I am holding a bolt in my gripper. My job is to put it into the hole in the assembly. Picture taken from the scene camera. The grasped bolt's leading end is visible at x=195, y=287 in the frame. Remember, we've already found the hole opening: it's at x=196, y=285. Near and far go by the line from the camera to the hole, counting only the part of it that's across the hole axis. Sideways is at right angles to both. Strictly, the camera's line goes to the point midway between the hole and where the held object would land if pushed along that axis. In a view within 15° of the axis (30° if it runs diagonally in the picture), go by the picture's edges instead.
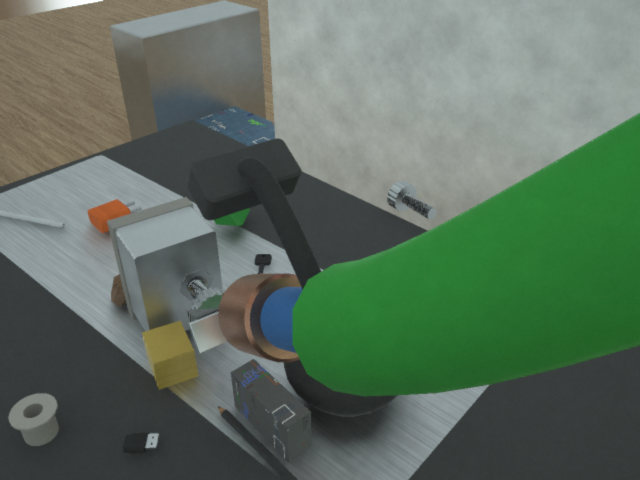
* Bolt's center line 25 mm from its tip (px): x=203, y=297
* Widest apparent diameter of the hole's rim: 18 px
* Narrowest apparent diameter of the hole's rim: 13 px
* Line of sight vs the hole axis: 41°
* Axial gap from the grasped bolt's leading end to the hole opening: 5.5 mm
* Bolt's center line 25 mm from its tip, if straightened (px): x=206, y=301
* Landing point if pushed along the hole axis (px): x=193, y=284
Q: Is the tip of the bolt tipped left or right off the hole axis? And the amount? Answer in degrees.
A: 0°
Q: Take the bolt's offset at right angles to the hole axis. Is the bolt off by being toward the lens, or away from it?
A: Toward the lens, 3.6 mm.
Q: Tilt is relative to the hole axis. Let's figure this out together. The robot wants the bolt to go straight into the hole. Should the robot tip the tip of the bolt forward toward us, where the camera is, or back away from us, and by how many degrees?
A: Forward toward us, 14 degrees.
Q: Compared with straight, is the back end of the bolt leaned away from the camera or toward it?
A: Toward the camera
